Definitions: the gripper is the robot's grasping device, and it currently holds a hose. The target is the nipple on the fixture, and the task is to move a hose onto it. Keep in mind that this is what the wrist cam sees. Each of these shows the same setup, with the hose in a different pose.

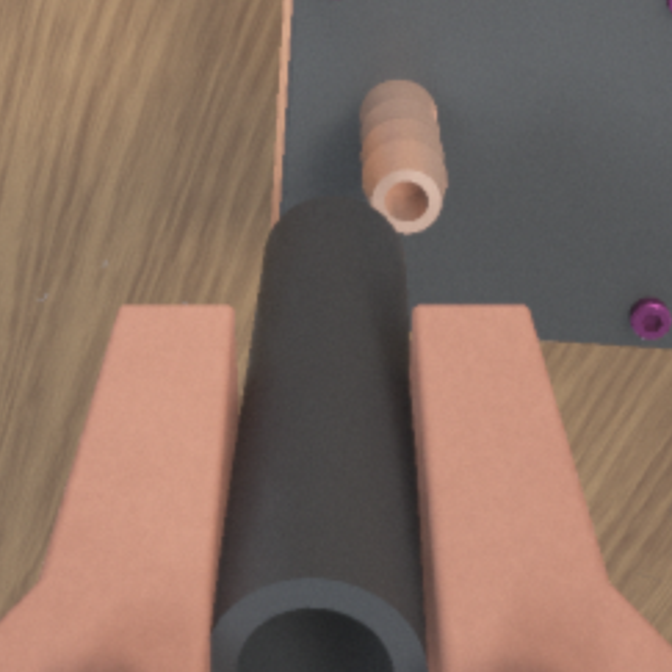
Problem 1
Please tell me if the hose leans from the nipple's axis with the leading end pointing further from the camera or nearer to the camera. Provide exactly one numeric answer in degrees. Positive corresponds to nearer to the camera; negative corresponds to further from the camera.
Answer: 0
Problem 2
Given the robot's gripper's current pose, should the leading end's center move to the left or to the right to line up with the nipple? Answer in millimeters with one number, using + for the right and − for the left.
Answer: +8.1
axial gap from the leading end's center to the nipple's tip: 10.3 mm

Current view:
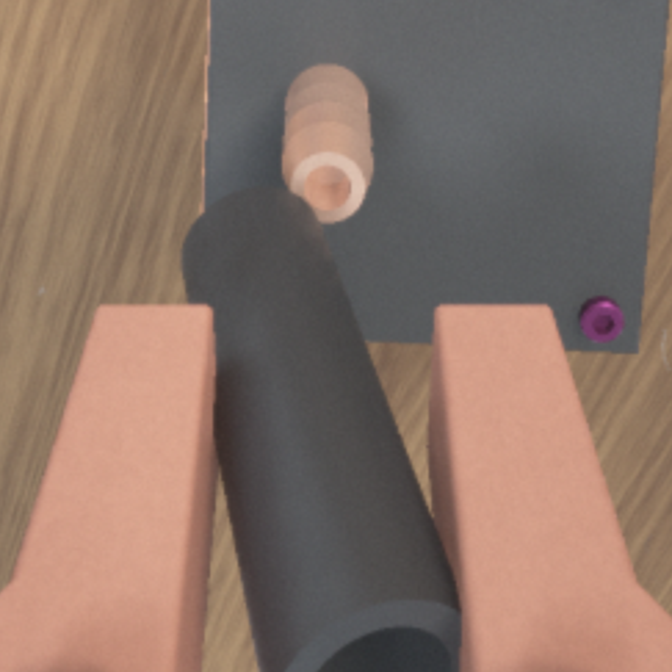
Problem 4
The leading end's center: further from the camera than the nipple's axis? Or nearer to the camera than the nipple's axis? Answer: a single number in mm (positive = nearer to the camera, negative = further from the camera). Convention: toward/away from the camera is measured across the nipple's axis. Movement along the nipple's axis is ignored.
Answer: -5.8
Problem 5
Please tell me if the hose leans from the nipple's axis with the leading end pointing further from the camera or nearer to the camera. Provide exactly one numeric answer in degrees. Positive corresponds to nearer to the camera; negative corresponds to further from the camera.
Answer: +7
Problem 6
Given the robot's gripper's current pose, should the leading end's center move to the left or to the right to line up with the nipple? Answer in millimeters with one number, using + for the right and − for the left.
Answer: +7.6
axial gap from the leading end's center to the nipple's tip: 2.2 mm

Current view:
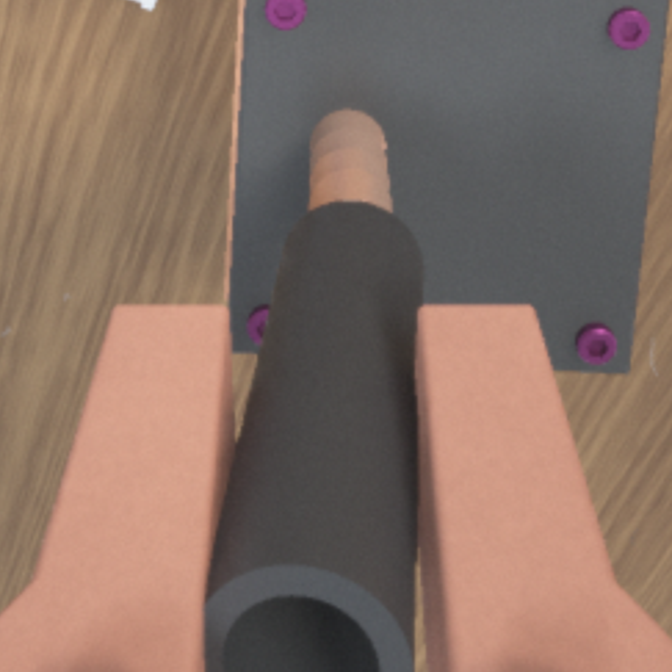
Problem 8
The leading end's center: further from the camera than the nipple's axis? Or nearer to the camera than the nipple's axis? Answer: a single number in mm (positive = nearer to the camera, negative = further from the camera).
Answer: +3.9
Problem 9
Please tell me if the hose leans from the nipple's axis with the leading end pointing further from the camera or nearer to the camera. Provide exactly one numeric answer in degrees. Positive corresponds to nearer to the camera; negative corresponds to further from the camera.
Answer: 0
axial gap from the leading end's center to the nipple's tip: 12.4 mm

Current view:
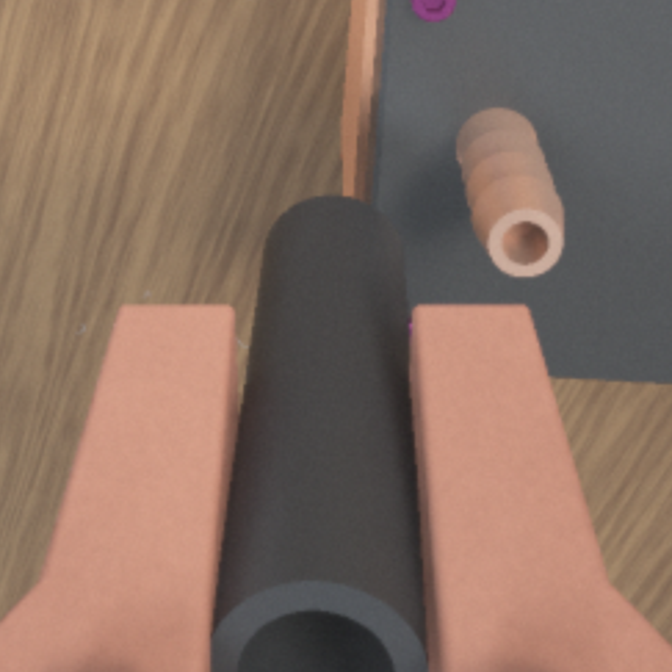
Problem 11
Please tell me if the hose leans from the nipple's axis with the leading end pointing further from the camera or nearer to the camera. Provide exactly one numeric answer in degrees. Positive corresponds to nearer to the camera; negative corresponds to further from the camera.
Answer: 0
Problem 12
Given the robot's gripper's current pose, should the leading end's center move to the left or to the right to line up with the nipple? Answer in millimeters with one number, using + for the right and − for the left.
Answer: +20.1
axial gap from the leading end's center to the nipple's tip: 1.3 mm

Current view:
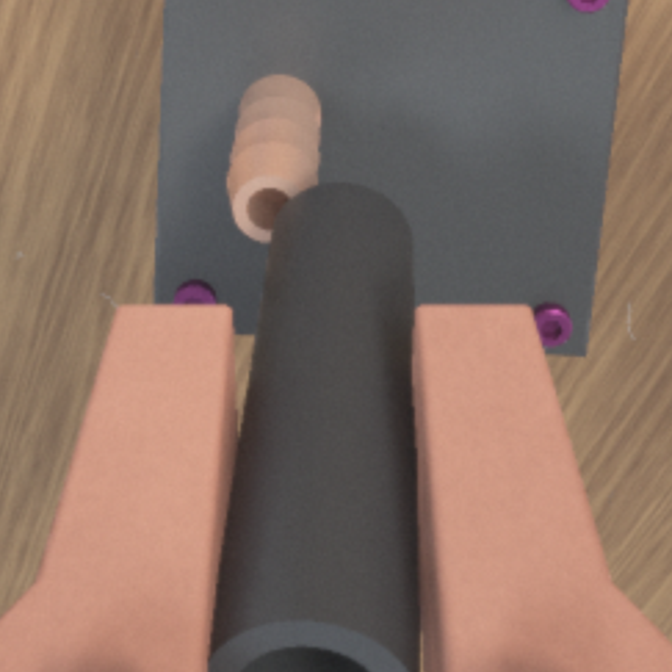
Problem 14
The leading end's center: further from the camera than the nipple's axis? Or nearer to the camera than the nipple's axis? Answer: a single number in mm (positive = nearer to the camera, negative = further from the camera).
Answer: -2.2
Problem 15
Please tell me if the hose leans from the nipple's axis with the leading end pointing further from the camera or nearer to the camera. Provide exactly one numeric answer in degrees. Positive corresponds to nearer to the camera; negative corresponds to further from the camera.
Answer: +5
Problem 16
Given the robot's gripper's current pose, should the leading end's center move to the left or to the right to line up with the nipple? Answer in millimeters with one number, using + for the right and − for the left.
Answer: -7.7
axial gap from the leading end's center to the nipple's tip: 1.6 mm

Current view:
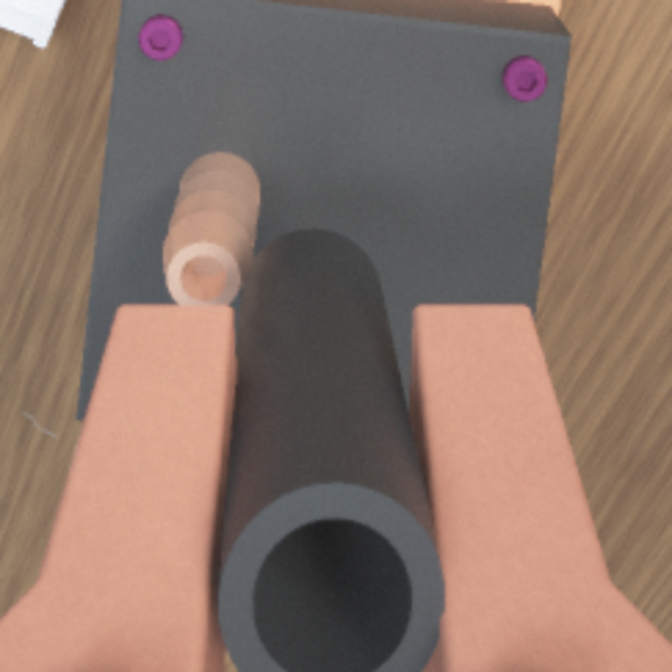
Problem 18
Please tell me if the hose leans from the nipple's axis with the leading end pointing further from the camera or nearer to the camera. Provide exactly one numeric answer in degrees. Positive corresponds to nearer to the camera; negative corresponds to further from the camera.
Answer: -7
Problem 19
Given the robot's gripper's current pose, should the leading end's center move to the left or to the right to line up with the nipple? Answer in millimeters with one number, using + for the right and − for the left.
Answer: -11.6
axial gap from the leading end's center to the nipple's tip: 2.5 mm

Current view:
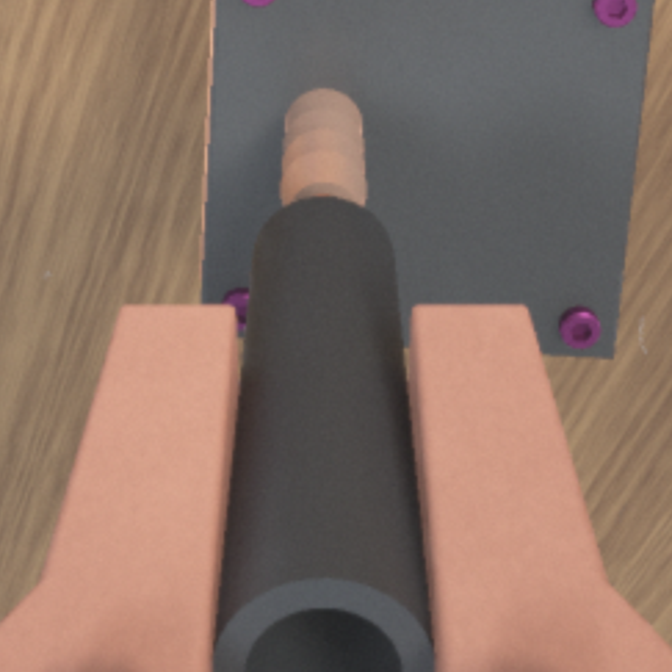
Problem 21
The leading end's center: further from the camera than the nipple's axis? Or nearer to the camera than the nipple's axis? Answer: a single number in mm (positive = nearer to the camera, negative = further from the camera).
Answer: 0.0
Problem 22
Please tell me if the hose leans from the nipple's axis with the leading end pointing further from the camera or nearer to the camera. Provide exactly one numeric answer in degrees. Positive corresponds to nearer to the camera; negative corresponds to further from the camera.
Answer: 0
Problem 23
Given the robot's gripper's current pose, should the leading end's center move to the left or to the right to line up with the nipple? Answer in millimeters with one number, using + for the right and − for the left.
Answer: 0.0
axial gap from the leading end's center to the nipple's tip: 8.0 mm

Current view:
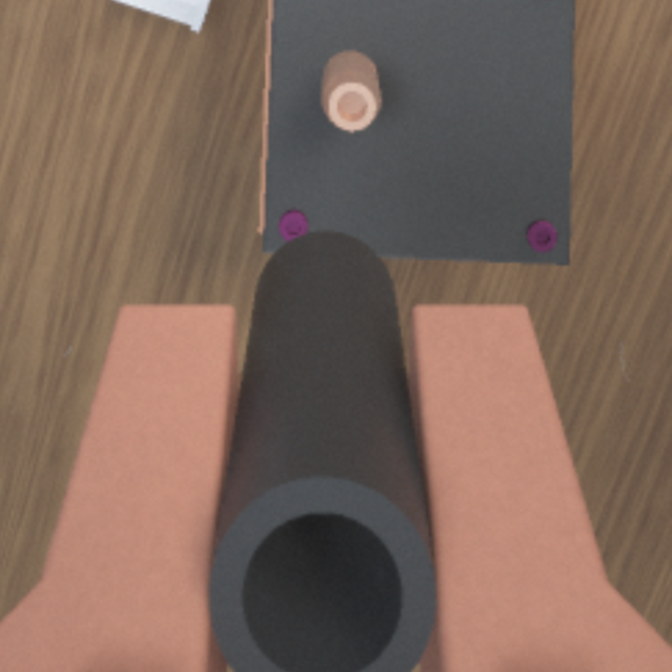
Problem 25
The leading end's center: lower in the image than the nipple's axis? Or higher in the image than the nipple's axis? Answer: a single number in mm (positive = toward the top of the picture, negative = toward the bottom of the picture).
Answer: -2.6
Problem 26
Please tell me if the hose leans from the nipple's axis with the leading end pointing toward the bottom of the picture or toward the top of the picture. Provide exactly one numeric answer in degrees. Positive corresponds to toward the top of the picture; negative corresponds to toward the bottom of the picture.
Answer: 0
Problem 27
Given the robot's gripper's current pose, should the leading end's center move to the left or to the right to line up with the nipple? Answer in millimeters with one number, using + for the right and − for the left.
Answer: +4.2
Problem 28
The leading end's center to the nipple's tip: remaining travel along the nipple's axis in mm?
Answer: Hard to tell when looking along the axis: about 66 to 86 mm. A look from the side would help.
